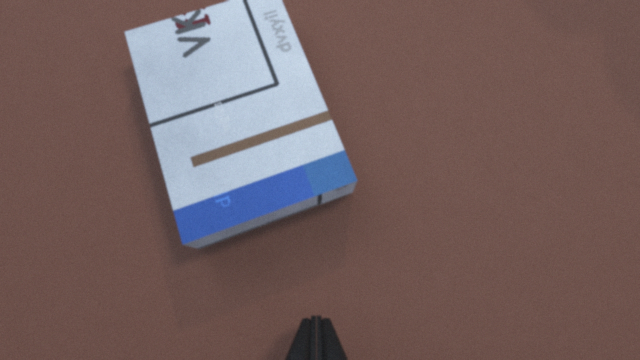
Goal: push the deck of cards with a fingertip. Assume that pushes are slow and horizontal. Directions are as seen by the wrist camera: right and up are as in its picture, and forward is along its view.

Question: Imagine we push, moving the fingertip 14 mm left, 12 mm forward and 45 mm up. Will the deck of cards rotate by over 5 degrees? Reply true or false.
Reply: false
